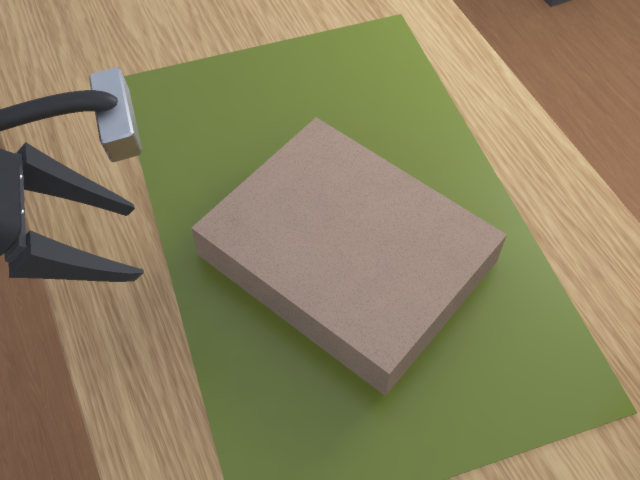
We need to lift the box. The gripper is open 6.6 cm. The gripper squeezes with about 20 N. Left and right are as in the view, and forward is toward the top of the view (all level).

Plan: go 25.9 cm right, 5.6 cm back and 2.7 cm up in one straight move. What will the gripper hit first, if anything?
Nothing
